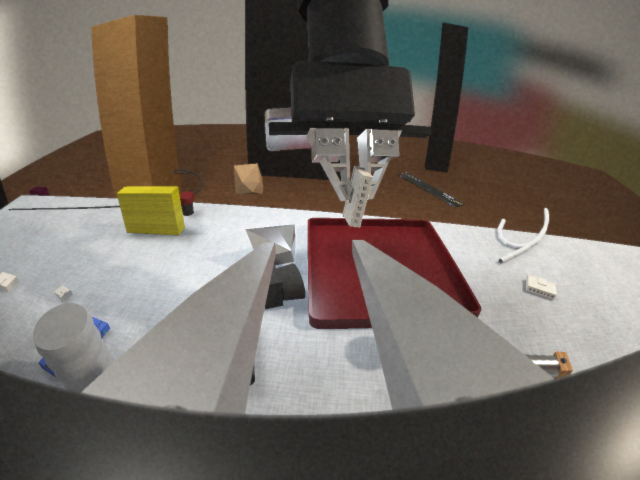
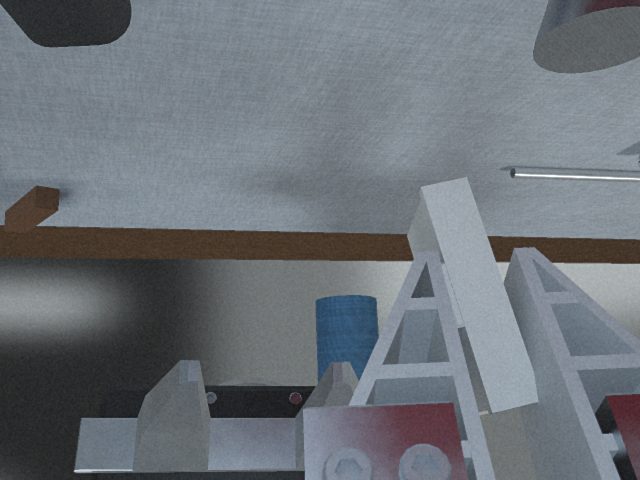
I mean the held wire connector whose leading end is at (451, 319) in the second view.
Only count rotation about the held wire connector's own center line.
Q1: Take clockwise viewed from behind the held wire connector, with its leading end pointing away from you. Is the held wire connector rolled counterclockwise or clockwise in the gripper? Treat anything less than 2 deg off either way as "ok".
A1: Counterclockwise

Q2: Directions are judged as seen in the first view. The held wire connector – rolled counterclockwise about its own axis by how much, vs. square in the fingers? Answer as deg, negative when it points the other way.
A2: -11

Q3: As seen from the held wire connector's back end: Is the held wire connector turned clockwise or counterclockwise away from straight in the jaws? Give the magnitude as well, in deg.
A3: Counterclockwise, 11 deg

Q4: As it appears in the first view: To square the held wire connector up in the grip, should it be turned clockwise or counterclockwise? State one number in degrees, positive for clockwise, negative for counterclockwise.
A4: -11
